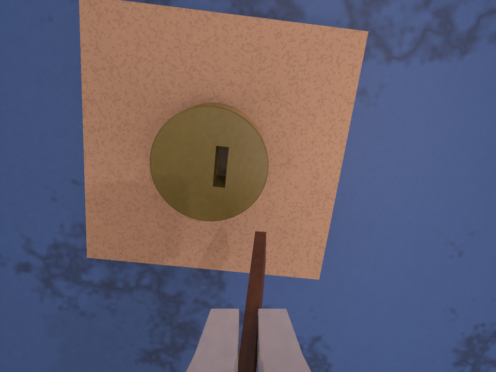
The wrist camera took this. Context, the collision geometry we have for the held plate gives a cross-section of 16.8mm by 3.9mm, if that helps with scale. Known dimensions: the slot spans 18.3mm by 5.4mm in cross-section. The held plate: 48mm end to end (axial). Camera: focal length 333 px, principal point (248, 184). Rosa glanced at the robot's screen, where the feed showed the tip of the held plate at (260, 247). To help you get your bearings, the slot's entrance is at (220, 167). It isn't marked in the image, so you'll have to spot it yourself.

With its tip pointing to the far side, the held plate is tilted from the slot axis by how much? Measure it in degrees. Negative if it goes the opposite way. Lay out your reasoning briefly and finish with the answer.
If it were straight, the held plate would be seen about 28° from end-on
It's seen about 48° from end-on
Its tail end leans 48 - 28 = 20° to the far side, so its tip points to the near side
Answer: -20
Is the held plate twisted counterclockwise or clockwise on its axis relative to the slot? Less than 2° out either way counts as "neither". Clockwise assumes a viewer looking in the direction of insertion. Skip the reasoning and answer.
Counterclockwise
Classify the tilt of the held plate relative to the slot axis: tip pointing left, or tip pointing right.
Right
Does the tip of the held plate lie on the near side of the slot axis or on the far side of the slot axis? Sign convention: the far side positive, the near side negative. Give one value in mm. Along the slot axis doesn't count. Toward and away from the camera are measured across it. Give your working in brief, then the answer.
Tip at (260, 247), slot at (220, 167)
Gap along the axis ≈ 31.2 mm
Pushed straight in, it lands at (257, 215)
Its miss has a component of 45.8 px to the far side
Scale that way ≈ 2.13 px/mm
Offset = 45.8 / 2.13 = 21.5 mm
Answer: 21.5
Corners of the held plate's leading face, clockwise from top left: (255, 230), (266, 231), (265, 262), (255, 261)
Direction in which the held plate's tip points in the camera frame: [0.11, -0.61, 0.79]
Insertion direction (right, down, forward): [-0.01, -0.29, 0.96]
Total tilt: 22°
